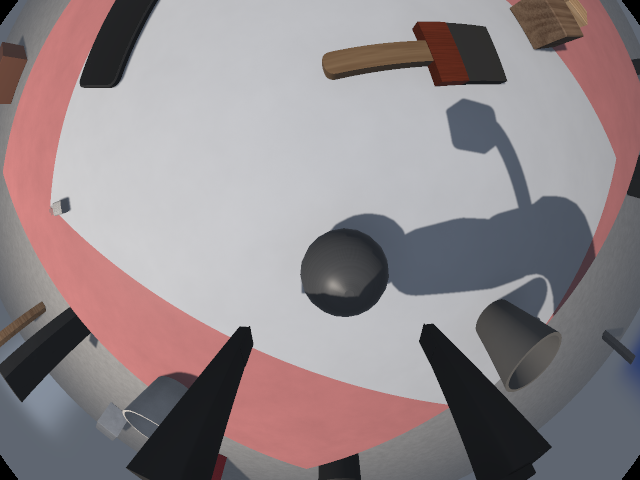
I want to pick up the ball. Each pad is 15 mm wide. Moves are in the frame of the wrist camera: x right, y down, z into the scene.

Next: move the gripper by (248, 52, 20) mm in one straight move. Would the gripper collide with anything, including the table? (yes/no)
yes

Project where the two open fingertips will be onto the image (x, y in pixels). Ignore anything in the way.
(526, 351) and (575, 330)

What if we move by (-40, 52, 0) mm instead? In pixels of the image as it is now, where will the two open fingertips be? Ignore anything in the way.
(207, 391) and (356, 402)

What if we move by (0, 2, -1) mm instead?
(251, 338) and (421, 335)

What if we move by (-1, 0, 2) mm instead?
(250, 334) and (418, 331)

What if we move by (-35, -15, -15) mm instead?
(189, 314) and (375, 321)

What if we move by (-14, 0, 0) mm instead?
(230, 333) and (400, 334)

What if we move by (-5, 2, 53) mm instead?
(263, 312) and (391, 312)

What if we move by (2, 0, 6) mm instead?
(257, 332) and (420, 329)
